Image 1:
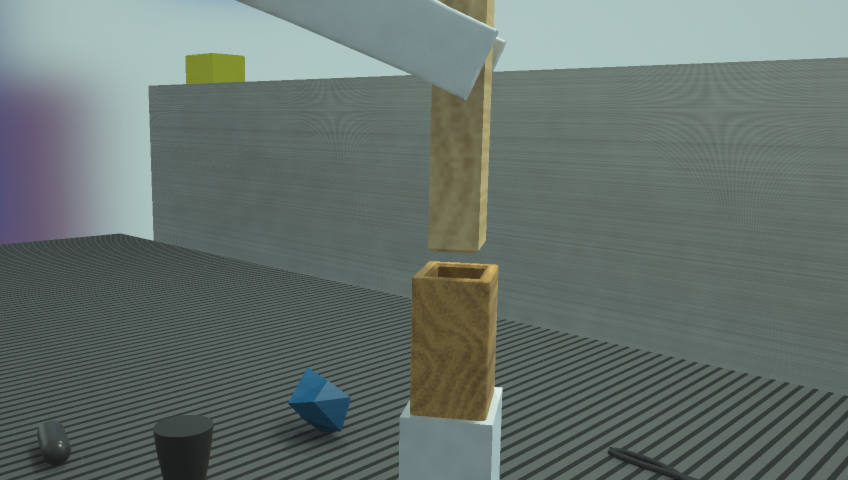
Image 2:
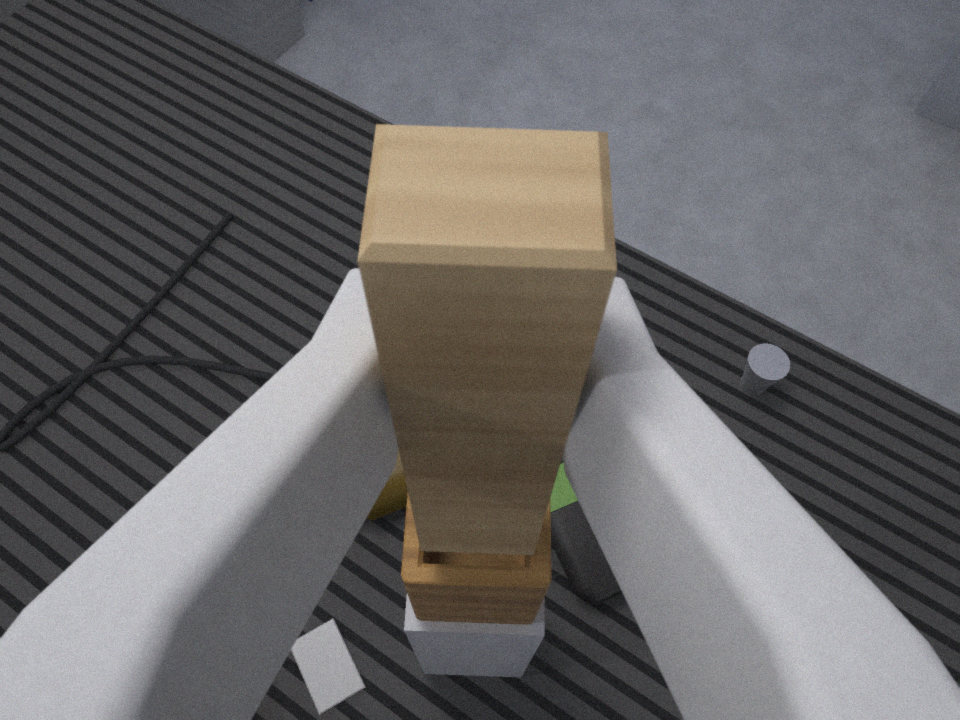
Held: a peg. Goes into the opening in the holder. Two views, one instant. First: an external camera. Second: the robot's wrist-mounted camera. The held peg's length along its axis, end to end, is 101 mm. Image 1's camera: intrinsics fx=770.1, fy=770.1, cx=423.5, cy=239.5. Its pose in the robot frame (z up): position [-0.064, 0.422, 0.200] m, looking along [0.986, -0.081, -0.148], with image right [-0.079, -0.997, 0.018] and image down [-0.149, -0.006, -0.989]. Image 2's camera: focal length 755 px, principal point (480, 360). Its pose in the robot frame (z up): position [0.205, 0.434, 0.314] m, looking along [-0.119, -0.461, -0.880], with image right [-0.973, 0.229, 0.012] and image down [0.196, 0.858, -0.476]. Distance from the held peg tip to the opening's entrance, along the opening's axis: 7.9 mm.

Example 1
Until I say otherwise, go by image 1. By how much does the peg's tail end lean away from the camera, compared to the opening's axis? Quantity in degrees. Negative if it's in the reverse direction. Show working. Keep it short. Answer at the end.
If it were straight, the peg would be seen about 81° from end-on
It's seen about 81° from end-on
Its tail end leans 81 - 81 = 0°
Answer: 0
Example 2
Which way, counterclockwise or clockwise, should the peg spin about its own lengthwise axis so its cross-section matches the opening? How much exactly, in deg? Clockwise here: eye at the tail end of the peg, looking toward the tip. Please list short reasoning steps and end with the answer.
Across its tip, its midline runs from (437, 246) to (478, 248)
Matched to the opening, that would run from (437, 246) to (478, 248)
So it's rolled about 0°
Answer: 0°
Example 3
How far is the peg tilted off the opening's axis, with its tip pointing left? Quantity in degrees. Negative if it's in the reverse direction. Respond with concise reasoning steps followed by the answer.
Tip at (457, 247)
50 mm back along its center line: (462, 98)
If it were straight, that would be at (461, 98)
The difference has a component of 1.0 px right
At about 3.03 px/mm, that's 1.0 / 3.03 = 0.3 mm
Its tail end leans asin(0.3 / 50) = 0° that way
Answer: 0
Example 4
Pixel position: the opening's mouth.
(457, 270)
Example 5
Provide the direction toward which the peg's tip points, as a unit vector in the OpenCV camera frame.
[-0.02, 0.99, 0.15]
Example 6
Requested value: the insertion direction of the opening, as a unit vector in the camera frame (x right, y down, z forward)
[-0.02, 0.99, 0.15]
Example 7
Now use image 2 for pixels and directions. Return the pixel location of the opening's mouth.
(478, 525)
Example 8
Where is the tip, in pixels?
(478, 514)
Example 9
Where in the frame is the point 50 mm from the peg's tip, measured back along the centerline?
(481, 415)
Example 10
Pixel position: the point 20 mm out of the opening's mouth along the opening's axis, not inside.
(479, 496)
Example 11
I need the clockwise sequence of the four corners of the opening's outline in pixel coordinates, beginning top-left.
(427, 486), (531, 490), (530, 566), (422, 562)
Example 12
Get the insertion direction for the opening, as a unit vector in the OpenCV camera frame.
[-0.01, 0.48, 0.88]
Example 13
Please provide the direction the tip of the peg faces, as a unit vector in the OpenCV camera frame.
[-0.01, 0.48, 0.88]
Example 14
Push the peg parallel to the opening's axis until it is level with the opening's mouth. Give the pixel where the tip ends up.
(478, 525)
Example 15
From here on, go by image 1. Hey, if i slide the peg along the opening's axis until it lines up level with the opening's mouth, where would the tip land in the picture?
(457, 270)
